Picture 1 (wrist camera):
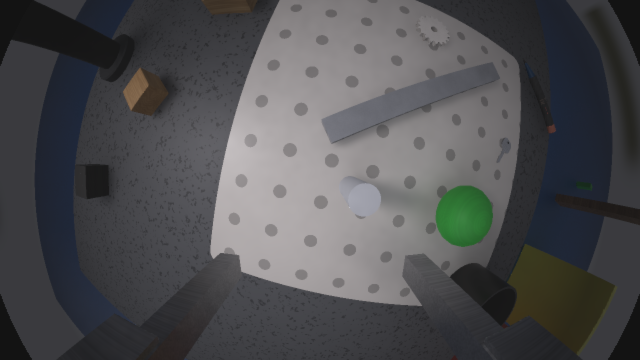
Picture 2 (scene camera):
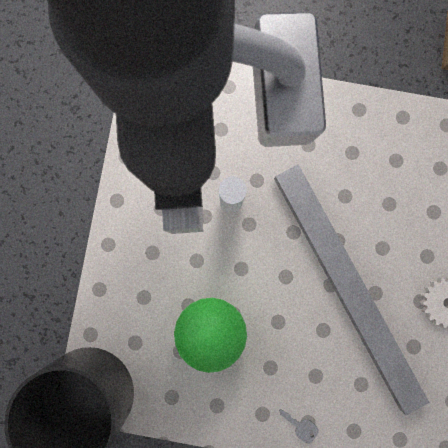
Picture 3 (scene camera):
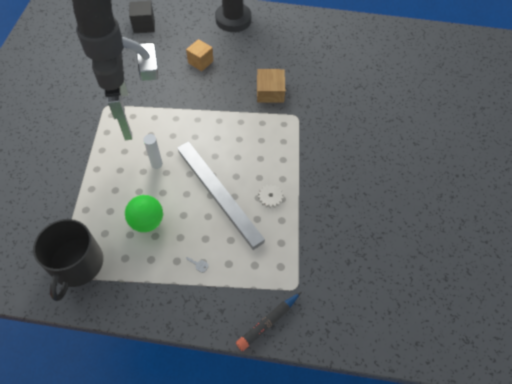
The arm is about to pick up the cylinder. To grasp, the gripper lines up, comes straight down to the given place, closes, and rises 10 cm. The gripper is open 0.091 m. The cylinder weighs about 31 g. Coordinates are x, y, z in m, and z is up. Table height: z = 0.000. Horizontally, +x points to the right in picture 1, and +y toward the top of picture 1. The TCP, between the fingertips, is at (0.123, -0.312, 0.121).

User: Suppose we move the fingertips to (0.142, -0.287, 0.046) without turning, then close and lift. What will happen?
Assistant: It's held firmly, and lifts cleanly.

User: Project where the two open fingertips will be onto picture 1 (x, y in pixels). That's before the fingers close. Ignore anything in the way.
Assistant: (291, 199) and (395, 198)

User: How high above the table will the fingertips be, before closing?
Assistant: 0.046 m

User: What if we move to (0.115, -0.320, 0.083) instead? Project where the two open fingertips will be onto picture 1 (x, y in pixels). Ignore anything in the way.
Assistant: (249, 250) and (373, 252)

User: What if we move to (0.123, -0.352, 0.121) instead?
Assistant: (250, 316) and (393, 317)

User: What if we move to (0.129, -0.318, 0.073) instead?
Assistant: (270, 244) and (388, 243)

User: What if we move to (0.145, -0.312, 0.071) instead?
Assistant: (292, 237) and (406, 234)

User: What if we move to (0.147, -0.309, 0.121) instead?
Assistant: (281, 261) and (439, 254)

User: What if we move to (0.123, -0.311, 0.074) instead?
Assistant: (262, 236) and (381, 236)

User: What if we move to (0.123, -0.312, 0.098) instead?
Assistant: (253, 249) and (391, 249)

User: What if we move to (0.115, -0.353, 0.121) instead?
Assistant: (239, 315) and (381, 319)
